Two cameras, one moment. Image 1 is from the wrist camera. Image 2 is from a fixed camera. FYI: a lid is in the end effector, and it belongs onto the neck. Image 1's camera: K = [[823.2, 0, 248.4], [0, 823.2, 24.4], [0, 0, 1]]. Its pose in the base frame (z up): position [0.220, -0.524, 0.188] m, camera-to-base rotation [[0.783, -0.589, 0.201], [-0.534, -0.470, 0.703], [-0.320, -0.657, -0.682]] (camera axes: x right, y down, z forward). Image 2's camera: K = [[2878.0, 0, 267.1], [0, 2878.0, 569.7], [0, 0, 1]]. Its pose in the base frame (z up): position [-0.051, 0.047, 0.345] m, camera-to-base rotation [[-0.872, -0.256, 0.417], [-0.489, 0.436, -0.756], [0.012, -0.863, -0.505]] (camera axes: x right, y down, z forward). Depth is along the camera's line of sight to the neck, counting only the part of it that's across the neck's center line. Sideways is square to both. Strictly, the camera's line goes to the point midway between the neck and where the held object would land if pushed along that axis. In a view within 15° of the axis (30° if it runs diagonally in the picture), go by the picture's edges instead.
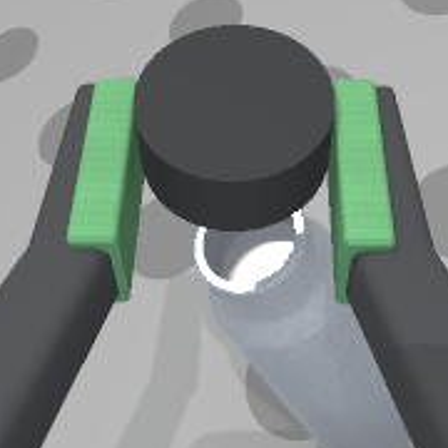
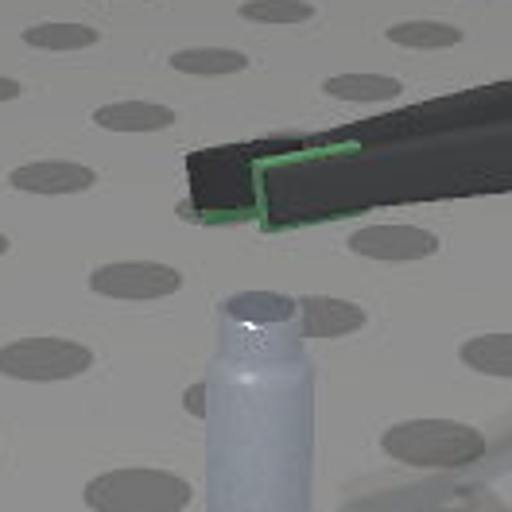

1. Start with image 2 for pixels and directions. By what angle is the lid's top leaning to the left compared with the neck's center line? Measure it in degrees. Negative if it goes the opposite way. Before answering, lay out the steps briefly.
Lower end at (250, 199)
10 mm back along its center line: (244, 153)
If it were straight, that would be at (251, 156)
The difference has a component of 7.1 px to the left
At about 4.69 px/mm, that's 7.1 / 4.69 = 1.5 mm
Its top leans asin(1.5 / 10) = 9° that way, so its lower end points to the right
So: +9
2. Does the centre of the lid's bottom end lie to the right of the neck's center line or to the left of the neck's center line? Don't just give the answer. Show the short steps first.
Lower end at (250, 199), neck at (260, 307)
Gap along the axis ≈ 22.9 mm
Pushed straight on, it lands at (249, 296)
Its miss has a component of 11.0 px to the left
Scale that way ≈ 4.59 px/mm
Offset = 11.0 / 4.59 = 2.4 mm
So: left
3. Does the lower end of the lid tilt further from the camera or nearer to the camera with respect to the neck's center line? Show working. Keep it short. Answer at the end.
If it were straight, the lid would be seen about 67° from end-on
It's seen about 83° from end-on
Its top leans 83 - 67 = 16° further from the camera, so its lower end points nearer to the camera
So: nearer
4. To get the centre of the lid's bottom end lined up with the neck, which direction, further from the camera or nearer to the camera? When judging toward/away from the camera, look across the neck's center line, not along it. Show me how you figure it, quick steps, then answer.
Image 2: lower end at (250, 199), neck at (260, 307)
Image 1: lower end at (235, 149), neck at (248, 237)
Let g be the gap along the axis, d the offset away from image 2's camera, and s the offset to the right in image 2
s ≈ -2.4 mm
In image 2 it looks 23.0 mm out along the axis: 0.91 g + 0.42 d = 23.0
In image 1 it looks 10.4 mm out along the axis: 0.57 g - 0.68 d - 0.46 s = 10.4
Solving: g = 22.8 mm, d = 5.4 mm
So: nearer
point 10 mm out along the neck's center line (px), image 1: (226, 204)
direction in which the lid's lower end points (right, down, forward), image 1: [0.00, 0.70, 0.71]
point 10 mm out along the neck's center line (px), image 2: (261, 265)
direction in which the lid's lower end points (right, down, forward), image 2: [0.14, 0.96, 0.24]
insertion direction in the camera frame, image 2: [-0.01, 0.86, 0.50]
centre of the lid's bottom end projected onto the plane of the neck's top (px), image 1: (284, 232)
